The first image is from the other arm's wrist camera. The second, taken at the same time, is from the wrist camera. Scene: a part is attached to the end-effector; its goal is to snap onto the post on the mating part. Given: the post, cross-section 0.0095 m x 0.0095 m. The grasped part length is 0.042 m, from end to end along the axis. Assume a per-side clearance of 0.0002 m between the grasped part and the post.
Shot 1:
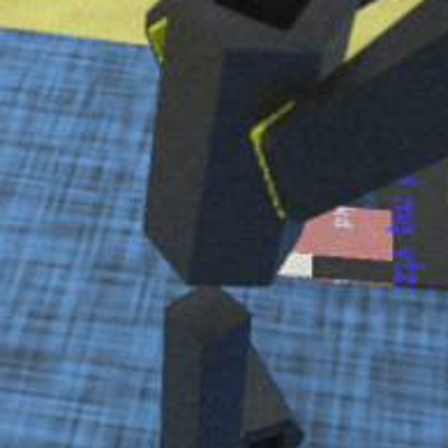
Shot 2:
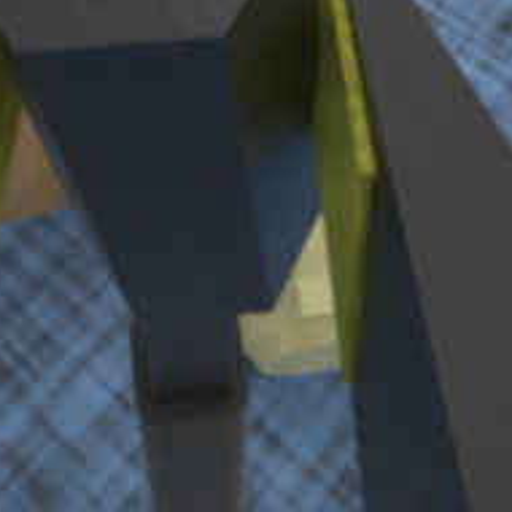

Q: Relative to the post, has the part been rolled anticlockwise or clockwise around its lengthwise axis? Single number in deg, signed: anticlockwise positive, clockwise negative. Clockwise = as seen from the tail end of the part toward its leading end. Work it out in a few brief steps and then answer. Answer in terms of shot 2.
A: Across its leading end, its midline runs from (104, 267) to (293, 147)
Matched to the post, that would run from (92, 225) to (311, 186)
So it's rolled about 24° anticlockwise
=> +24
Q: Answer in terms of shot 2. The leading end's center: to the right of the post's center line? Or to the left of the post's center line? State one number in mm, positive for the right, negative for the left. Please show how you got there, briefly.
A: Leading end at (201, 205), post at (182, 231)
Gap along the axis ≈ 12.3 mm
Pushed straight on, it lands at (202, 261)
Its miss has a component of 19.2 px to the right
Scale that way ≈ 10.23 px/mm
Offset = 19.2 / 10.23 = 1.9 mm
=> +1.9
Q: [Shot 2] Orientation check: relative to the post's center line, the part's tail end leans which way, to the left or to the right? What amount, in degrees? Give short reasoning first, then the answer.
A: Leading end at (201, 205)
30 mm back along its center line: (152, 17)
If it were straight, that would be at (198, 10)
The difference has a component of 45.8 px to the left
At about 14.66 px/mm, that's 45.8 / 14.66 = 3.1 mm
Its tail end leans asin(3.1 / 30) = 6° that way, so its leading end points to the right
=> 6° left
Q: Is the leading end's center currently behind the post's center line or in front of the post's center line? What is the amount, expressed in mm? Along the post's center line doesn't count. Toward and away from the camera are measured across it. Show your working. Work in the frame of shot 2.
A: Shot 2: leading end at (201, 205), post at (182, 231)
Shot 1: leading end at (222, 234), post at (208, 311)
Let g be the gap along the axis, d the offset away from shot 2's camera, and s the offset to the right in shot 2
s ≈ 1.9 mm
In shot 2 it looks 2.1 mm out along the axis: 0.41 g + 0.91 d - 0.02 s = 2.1
In shot 1 it looks 10.9 mm out along the axis: 0.69 g - 0.45 d + 0.57 s = 10.9
Solving: g = 12.2 mm, d = -3.1 mm
=> 3.1 mm in front
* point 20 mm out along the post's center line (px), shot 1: (214, 209)
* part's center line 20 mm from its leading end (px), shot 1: (241, 131)
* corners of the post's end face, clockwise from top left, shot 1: (161, 307), (211, 278), (254, 315), (204, 345)
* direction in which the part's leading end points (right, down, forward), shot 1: [-0.13, 0.65, 0.75]
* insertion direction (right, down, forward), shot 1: [-0.06, 0.71, 0.70]
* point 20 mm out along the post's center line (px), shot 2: (177, 131)
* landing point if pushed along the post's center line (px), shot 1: (218, 295)
